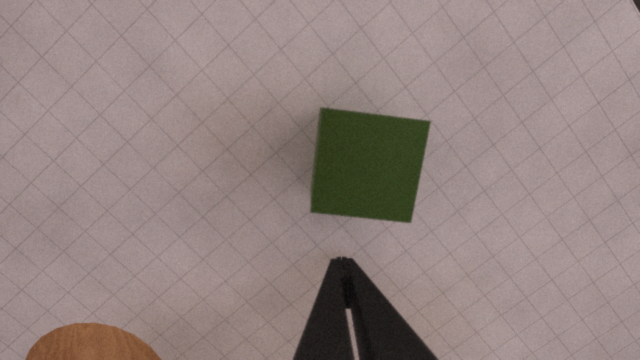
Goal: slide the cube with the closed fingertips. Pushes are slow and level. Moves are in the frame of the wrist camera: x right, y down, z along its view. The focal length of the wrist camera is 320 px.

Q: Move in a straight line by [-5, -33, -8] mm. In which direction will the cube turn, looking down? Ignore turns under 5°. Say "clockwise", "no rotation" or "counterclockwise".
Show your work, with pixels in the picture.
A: The push goes from [341, 271] to [328, 187].
In the picture, it goes mostly up.
The center of mass is at [360, 159].
The push's line passes left of the center of mass.
Pushing up, left of the center of mass, turns it clockwise.
Answer: clockwise
